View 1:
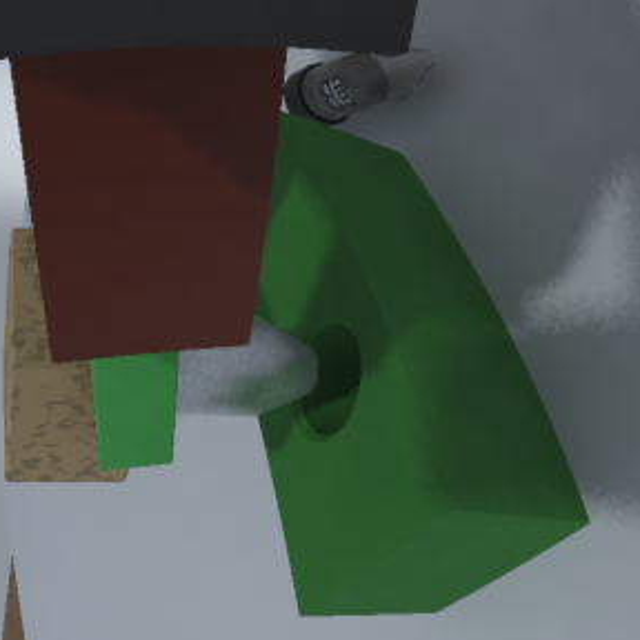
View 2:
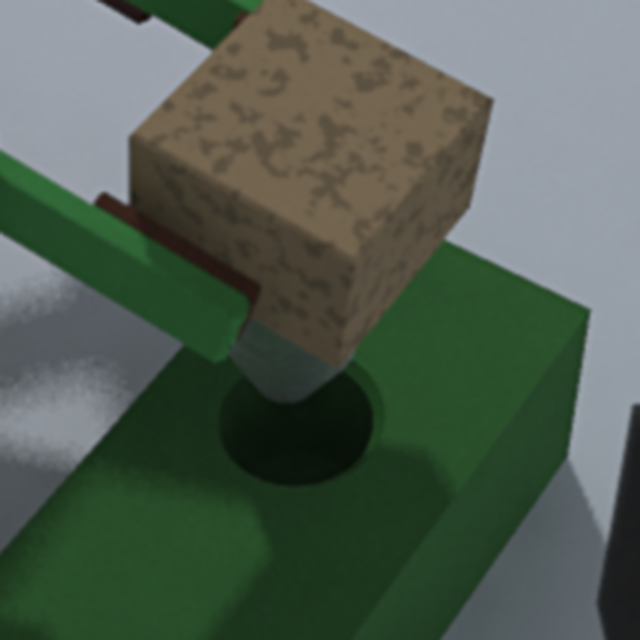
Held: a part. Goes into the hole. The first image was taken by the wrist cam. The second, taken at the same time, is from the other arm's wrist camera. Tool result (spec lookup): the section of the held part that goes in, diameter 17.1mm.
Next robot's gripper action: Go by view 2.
Swing the part's rear end 5° left and 3° away from the camera, pivoting on its tip. Move the part 3 mm toward the camera. Then push it straight in.
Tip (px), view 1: (307, 371)
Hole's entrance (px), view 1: (322, 377)
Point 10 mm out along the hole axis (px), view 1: (275, 369)
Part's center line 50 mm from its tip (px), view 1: (13, 356)
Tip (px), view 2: (285, 376)
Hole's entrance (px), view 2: (295, 414)
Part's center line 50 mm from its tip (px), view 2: (314, 121)
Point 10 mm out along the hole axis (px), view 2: (294, 368)
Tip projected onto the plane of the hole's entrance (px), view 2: (286, 399)
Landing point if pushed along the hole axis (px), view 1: (331, 375)
